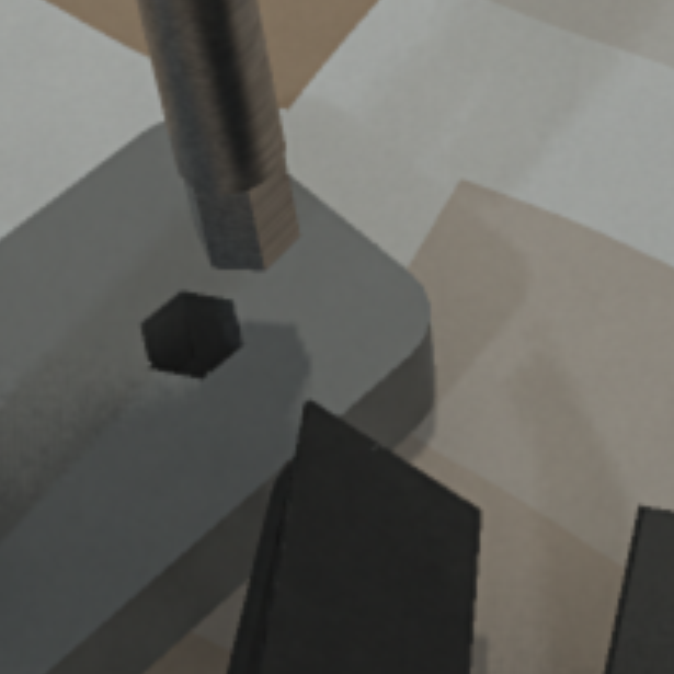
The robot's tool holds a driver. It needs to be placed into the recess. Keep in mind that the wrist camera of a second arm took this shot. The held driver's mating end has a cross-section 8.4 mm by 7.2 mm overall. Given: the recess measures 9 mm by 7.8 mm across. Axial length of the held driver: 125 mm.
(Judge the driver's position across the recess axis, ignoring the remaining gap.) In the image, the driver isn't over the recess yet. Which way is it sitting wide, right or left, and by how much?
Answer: Right, 5.8 mm
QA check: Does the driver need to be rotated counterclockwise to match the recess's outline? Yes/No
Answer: No
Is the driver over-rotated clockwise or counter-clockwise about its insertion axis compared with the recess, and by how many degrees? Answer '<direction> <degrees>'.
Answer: counter-clockwise 7
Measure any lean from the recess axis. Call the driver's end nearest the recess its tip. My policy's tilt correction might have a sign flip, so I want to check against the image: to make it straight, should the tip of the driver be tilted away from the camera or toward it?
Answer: The tip should be tilted away from the camera.
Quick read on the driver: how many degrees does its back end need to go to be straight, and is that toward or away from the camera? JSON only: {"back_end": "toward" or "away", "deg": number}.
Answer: {"back_end": "toward", "deg": 5}
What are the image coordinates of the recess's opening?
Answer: (192, 334)
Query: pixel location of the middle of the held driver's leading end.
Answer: (248, 237)
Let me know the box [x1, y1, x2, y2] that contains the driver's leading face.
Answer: [205, 206, 292, 269]
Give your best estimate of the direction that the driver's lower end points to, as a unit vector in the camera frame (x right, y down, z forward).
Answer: [0.04, 0.73, 0.68]
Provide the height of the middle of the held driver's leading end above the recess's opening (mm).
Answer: 12.8
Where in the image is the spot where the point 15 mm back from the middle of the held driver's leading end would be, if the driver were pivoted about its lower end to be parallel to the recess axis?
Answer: (229, 119)
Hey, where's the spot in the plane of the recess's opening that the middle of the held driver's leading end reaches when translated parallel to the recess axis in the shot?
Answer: (263, 328)
